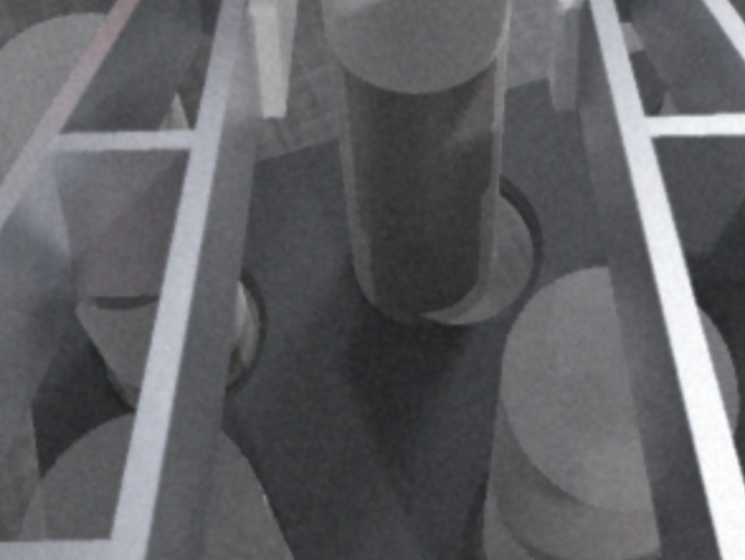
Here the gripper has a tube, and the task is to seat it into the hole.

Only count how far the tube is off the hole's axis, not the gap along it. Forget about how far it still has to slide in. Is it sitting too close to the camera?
Yes
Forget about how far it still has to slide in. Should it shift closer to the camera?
No
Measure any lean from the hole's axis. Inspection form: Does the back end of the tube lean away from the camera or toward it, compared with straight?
The back end leans 3° away from the camera.
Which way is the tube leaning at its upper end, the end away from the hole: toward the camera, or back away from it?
Back away from it
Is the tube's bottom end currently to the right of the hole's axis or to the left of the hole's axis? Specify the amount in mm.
Left, 4.7 mm
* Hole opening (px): (457, 243)
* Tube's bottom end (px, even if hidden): (424, 259)
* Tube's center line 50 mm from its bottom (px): (418, 63)
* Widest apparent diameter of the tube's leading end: 126 px
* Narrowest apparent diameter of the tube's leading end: 120 px
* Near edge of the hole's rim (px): (458, 320)
